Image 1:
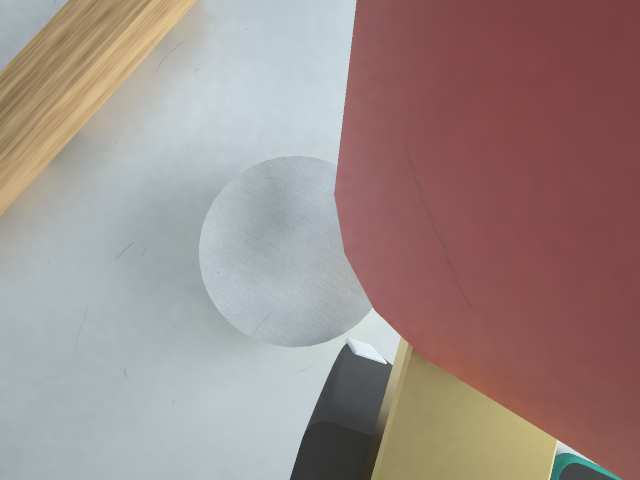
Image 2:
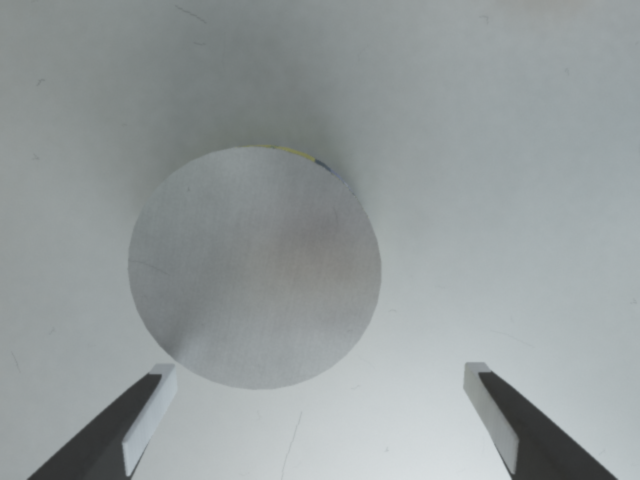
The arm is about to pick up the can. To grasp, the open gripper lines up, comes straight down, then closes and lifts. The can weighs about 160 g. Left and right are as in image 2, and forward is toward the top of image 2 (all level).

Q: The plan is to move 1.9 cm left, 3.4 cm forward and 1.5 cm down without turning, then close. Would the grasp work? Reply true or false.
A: true
